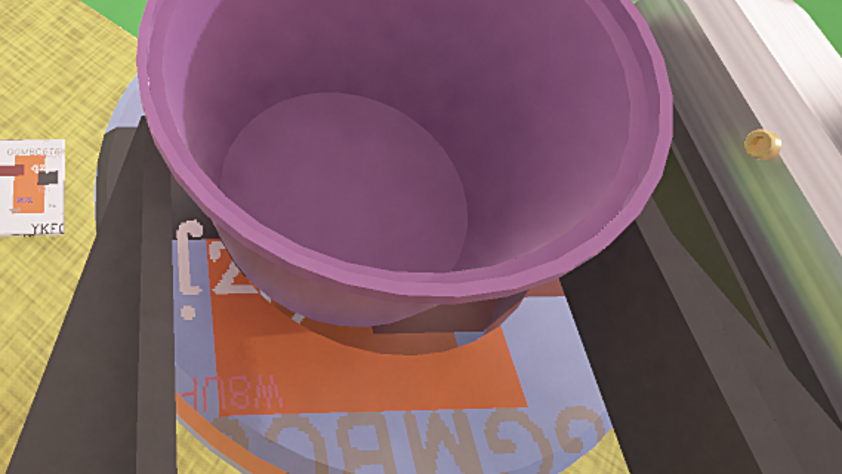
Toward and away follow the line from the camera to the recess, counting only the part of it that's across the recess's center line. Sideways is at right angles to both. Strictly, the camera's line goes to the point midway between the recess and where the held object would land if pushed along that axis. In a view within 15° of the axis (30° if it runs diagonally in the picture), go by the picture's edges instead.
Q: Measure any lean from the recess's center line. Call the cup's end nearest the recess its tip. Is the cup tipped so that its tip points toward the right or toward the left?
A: Its tip points toward the right.

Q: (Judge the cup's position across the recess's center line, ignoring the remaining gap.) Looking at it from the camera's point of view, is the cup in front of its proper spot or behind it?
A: front

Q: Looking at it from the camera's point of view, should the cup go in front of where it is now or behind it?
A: behind

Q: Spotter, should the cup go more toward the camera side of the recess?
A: No

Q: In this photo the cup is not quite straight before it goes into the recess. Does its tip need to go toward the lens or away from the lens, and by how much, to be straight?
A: Toward the lens, 4.9°

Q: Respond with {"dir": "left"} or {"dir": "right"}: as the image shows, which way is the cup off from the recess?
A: {"dir": "left"}

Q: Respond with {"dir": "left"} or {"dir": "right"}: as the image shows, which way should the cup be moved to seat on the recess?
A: {"dir": "right"}

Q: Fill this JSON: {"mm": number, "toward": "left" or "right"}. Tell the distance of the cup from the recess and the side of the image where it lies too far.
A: {"mm": 2.8, "toward": "left"}
